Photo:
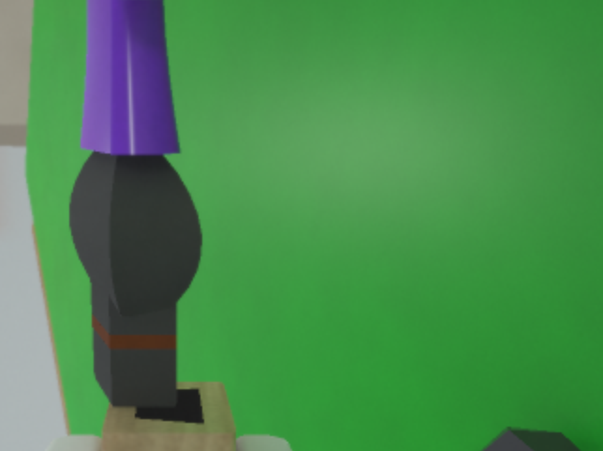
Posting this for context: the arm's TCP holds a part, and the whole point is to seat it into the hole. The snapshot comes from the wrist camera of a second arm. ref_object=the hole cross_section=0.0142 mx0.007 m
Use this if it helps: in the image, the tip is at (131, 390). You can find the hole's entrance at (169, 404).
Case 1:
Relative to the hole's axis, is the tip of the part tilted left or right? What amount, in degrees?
right, 0.3°

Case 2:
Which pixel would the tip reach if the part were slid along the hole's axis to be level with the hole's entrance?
(131, 400)

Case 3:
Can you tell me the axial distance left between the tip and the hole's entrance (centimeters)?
0.11 cm

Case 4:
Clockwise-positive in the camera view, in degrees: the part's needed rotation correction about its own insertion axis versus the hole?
15.7°

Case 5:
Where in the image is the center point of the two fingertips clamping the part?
(142, 1)

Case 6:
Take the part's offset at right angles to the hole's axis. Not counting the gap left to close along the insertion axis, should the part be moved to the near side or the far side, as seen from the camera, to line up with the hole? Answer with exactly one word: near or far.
near

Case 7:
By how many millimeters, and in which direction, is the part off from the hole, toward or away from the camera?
1.8 mm away from the camera

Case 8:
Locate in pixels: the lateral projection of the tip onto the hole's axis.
(169, 394)

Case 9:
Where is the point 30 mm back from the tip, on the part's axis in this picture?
(124, 89)
